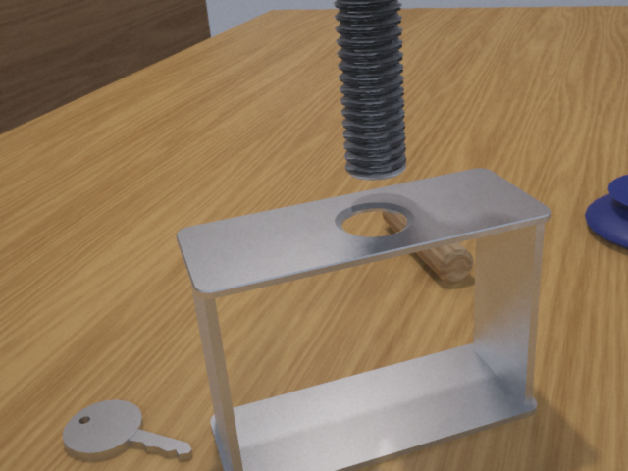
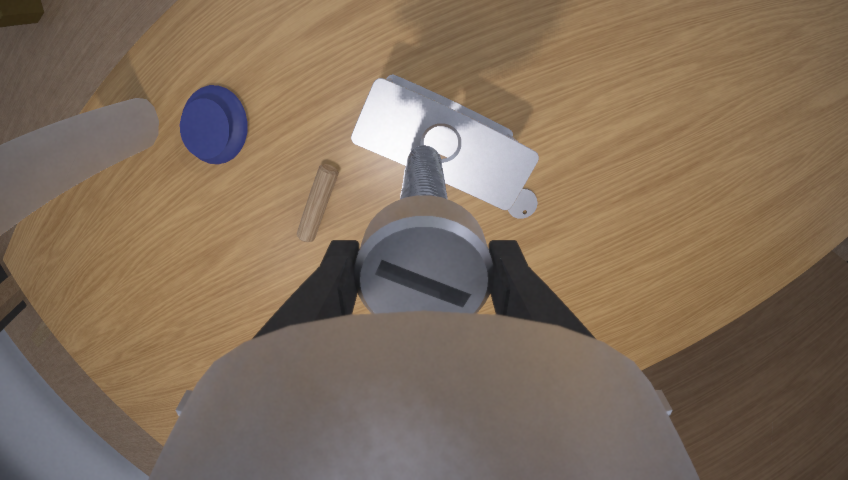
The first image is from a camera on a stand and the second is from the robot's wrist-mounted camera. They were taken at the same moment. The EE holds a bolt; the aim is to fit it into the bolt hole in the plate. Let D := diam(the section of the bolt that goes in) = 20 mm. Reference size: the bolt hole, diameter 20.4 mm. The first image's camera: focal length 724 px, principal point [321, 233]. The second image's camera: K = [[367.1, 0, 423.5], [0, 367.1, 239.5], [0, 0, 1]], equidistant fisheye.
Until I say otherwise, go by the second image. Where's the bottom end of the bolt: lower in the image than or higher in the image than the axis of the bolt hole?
lower

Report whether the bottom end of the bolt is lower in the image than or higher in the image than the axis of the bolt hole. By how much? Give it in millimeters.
lower, 8.1 mm

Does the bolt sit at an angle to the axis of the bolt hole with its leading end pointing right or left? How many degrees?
0°

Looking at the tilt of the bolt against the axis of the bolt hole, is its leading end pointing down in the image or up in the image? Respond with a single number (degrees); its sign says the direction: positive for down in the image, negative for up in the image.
0

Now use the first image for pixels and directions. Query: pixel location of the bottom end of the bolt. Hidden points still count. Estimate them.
[375, 169]

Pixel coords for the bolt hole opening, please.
[374, 218]

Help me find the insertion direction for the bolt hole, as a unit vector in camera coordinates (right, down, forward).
[0.07, 0.89, 0.45]

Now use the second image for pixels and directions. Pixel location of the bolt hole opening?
[441, 143]

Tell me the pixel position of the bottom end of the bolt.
[423, 161]

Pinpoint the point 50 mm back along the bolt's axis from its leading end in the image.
[423, 190]

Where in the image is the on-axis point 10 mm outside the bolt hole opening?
[441, 147]

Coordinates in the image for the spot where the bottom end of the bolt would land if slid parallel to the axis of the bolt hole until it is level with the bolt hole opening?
[424, 156]

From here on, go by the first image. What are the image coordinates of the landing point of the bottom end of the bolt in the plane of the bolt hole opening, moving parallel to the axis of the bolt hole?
[377, 201]

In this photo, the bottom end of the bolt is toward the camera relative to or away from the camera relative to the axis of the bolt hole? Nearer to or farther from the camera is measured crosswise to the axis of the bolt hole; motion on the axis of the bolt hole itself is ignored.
away

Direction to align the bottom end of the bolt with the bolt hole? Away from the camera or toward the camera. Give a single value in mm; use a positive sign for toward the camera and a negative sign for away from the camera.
12.9

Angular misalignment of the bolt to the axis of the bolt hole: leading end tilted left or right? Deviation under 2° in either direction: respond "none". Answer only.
none
